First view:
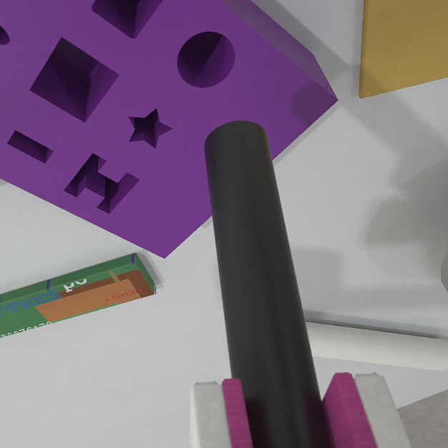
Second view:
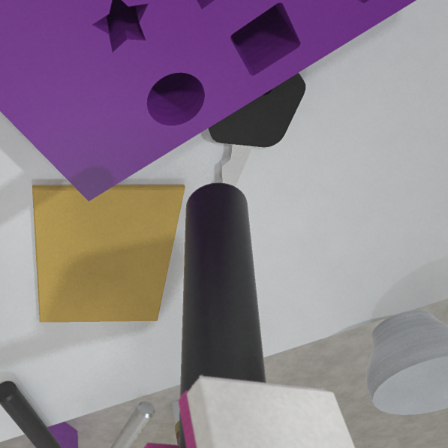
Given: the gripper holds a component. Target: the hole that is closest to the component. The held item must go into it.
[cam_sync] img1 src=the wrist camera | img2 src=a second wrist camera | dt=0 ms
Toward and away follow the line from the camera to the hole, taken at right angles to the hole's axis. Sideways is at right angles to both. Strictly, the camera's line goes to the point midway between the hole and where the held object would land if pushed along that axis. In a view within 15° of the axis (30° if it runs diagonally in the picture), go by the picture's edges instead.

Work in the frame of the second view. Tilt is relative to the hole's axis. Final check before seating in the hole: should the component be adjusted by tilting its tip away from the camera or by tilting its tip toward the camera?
It should be adjusted by tilting its tip 7.4° toward the camera.
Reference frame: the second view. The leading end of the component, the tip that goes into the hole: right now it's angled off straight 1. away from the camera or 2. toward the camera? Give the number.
1
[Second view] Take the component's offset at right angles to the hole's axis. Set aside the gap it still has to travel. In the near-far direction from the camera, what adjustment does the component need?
Move it nearer the camera.
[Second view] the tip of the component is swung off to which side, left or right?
right
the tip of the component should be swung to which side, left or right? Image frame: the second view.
left
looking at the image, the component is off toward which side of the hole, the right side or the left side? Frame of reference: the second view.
the right side
